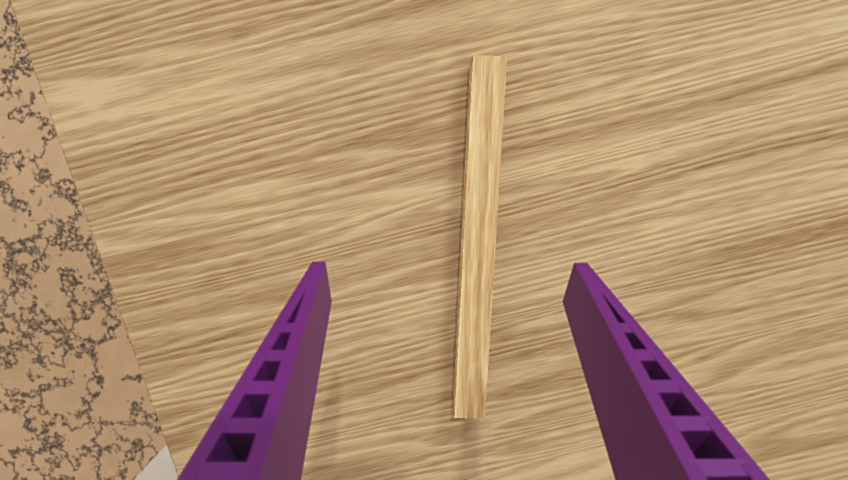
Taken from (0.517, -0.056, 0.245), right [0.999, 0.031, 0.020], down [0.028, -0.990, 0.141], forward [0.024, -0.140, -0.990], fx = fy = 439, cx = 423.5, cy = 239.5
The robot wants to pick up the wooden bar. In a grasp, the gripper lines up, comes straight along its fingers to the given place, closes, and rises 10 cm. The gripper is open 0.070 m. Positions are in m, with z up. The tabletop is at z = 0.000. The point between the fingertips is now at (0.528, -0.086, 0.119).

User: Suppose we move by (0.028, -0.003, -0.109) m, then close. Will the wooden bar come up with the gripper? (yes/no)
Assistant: yes

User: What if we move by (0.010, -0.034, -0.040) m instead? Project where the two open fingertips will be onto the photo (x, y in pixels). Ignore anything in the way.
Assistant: (375, 343) and (552, 343)

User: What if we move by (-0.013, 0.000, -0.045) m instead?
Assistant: (316, 254) and (494, 254)
